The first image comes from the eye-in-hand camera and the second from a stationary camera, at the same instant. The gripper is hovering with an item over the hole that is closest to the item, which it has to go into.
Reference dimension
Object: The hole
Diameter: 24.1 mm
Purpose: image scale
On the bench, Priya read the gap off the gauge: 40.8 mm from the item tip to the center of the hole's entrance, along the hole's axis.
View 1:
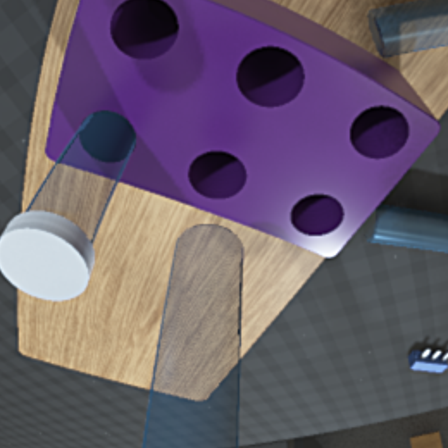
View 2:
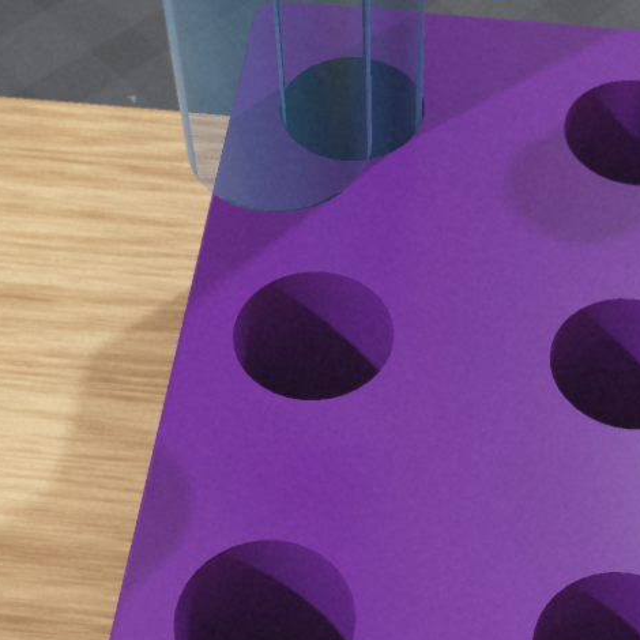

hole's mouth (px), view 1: (217, 175)
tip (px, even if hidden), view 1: (209, 248)
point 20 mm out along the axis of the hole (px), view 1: (213, 205)
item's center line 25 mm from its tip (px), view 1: (203, 304)
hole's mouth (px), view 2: (313, 334)
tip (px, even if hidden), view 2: (279, 148)
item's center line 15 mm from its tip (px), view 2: (272, 59)
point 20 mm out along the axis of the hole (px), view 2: (307, 247)
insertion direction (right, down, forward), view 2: [-0.02, 0.56, 0.83]
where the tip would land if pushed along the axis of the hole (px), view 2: (296, 339)
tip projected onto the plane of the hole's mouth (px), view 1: (217, 181)

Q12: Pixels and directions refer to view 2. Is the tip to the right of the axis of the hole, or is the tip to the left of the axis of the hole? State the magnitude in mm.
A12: 2.7 mm left

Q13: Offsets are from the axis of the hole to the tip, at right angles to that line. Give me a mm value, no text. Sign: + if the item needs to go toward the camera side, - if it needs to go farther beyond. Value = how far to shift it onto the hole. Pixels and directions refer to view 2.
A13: -0.8

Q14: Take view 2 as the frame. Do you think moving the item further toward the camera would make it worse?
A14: Yes

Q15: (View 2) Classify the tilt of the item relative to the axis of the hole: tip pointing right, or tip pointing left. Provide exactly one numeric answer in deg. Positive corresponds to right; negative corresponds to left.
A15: 0.0

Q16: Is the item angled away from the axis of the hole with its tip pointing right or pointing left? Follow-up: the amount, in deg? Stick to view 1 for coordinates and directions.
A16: 0.0°
